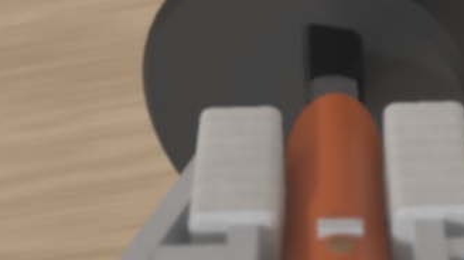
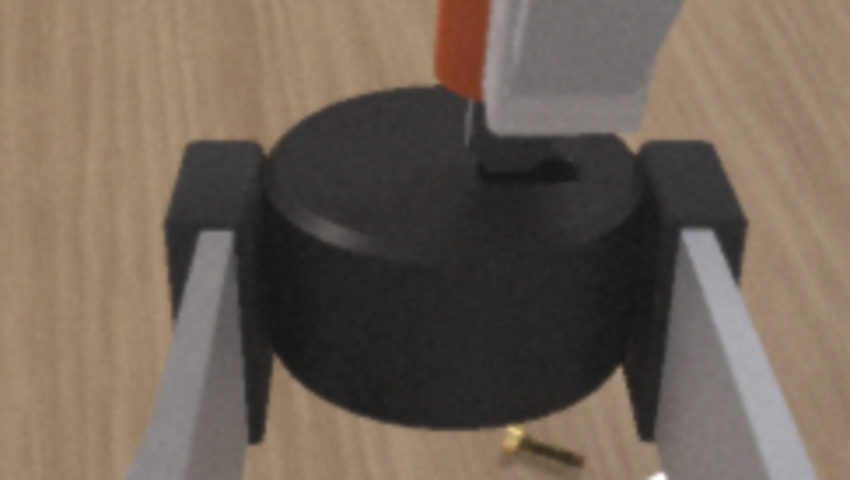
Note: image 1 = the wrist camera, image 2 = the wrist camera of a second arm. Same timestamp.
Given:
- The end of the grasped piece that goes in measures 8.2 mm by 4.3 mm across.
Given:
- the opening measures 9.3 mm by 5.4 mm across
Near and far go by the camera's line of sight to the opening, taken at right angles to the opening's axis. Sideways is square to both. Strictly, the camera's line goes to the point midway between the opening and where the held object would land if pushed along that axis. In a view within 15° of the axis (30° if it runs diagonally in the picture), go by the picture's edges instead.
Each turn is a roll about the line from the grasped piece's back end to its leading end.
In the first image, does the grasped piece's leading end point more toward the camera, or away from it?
Away

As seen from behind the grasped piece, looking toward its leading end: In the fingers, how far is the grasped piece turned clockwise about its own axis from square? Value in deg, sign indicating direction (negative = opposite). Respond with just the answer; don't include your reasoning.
+3

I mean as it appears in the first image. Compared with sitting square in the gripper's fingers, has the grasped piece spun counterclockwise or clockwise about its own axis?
Clockwise

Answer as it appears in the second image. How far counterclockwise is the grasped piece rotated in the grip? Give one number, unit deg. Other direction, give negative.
-3
